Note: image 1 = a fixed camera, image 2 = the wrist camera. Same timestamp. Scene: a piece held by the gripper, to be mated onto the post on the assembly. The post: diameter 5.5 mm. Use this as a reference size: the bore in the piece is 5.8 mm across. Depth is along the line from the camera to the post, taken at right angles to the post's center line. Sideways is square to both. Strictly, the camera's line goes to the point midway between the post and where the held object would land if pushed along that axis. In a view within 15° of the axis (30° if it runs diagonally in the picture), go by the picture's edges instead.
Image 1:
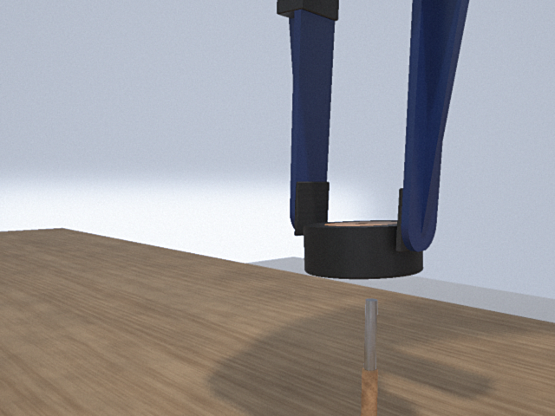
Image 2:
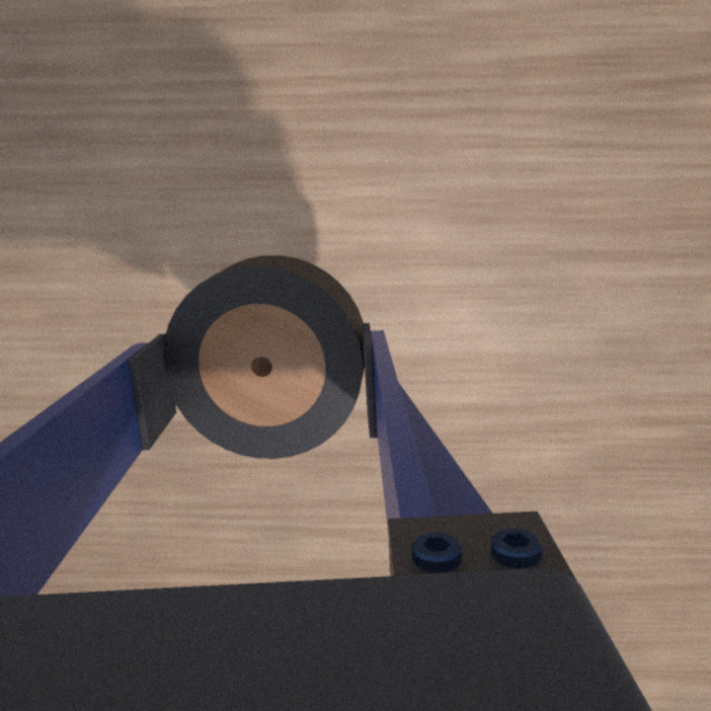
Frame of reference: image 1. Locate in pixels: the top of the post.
[371, 299]

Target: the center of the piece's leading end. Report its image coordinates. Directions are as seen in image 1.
[363, 270]

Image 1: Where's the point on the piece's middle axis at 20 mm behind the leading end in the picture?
[361, 227]

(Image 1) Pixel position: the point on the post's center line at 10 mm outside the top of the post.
[372, 278]

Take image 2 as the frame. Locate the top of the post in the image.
[307, 345]

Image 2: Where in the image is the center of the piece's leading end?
[277, 344]

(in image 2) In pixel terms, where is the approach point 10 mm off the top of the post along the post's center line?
[304, 354]

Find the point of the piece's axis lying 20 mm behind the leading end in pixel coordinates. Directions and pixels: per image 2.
[263, 364]

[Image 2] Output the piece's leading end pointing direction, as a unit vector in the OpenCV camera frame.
[0.08, -0.29, 0.96]

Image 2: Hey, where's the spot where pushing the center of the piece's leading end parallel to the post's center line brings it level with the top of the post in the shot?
[282, 335]

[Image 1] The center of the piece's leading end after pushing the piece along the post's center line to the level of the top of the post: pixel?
[362, 295]

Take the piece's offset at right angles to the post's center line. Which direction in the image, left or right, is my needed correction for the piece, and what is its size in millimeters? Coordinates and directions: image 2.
Right, 8.6 mm

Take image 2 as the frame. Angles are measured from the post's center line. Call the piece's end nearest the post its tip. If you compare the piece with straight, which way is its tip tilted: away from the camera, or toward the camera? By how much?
Toward the camera, 1.9 degrees

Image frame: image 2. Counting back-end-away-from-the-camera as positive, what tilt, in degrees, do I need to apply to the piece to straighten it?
-1.9 degrees

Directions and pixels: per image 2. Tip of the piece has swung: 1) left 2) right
2

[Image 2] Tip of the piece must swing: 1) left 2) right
1

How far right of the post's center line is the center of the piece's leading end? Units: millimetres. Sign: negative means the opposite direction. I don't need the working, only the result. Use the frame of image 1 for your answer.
-4.2

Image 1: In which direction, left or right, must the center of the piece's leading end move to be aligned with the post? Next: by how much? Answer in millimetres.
right, 4.2 mm
